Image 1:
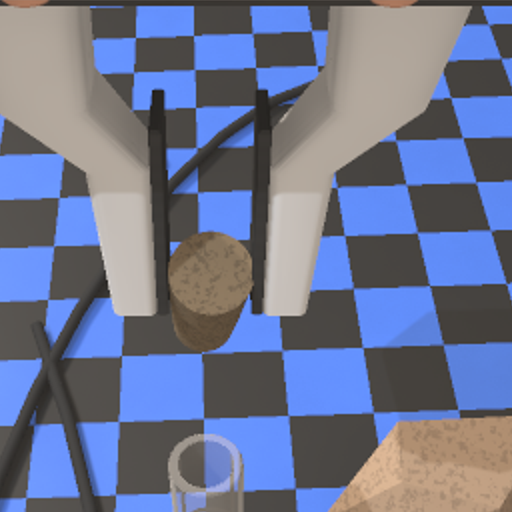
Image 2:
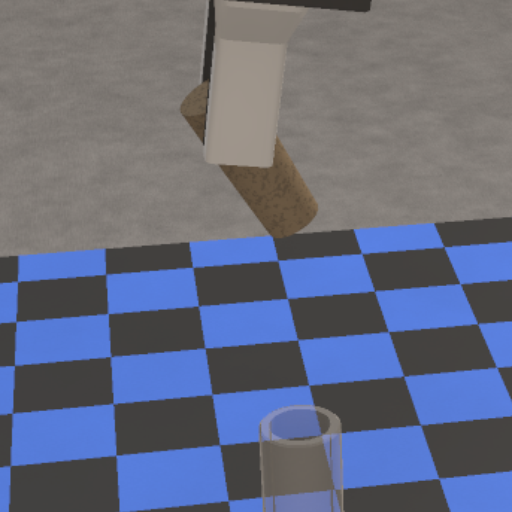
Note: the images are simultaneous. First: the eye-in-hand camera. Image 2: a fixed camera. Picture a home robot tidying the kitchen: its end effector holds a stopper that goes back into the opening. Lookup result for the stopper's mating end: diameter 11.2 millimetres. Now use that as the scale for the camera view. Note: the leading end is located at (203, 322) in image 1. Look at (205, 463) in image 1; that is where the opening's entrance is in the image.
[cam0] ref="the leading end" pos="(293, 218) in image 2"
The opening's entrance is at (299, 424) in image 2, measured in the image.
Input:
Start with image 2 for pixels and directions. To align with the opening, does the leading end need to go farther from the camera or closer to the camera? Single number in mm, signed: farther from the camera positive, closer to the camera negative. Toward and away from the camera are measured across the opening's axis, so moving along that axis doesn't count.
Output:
+1
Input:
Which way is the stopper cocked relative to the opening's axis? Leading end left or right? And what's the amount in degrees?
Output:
27 degrees right
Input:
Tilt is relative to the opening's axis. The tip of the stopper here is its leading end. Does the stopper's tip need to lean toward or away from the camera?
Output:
It needs to lean toward the camera.
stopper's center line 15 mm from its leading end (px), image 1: (207, 299)
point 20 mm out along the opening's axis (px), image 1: (202, 406)
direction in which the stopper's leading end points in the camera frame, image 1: [-0.04, 0.15, 0.99]
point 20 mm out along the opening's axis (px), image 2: (296, 332)
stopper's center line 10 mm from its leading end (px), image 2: (265, 176)
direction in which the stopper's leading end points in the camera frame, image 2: [0.43, 0.72, 0.54]
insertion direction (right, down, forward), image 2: [-0.01, 0.89, 0.46]
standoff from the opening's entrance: 43 mm
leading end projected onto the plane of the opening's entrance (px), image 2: (301, 427)
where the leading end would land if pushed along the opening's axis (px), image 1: (210, 462)
